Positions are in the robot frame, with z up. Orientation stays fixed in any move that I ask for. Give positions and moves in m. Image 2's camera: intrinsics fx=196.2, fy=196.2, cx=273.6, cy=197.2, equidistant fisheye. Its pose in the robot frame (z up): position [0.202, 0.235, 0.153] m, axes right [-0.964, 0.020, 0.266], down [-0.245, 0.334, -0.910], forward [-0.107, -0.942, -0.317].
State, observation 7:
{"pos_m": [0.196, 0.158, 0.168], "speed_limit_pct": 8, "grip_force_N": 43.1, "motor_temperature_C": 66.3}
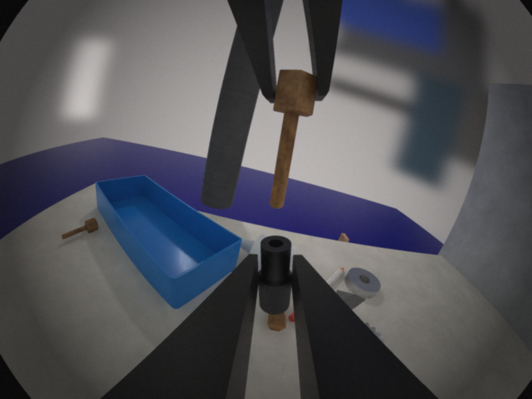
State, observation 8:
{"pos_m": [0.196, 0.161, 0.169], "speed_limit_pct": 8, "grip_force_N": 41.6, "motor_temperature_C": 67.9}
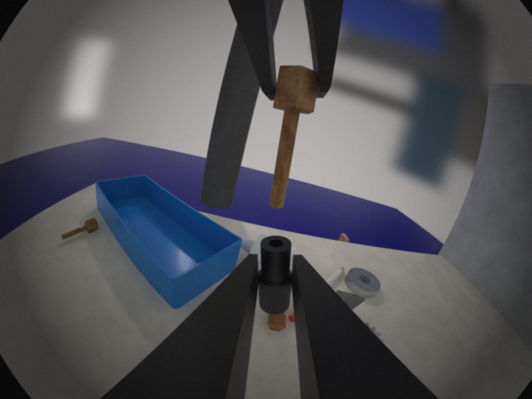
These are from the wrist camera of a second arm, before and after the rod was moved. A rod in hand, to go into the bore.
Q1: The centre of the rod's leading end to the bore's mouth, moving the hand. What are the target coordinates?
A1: [0.192, 0.166, 0.155]
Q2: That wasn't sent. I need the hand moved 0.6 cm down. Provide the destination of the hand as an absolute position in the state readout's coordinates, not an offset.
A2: [0.196, 0.161, 0.163]
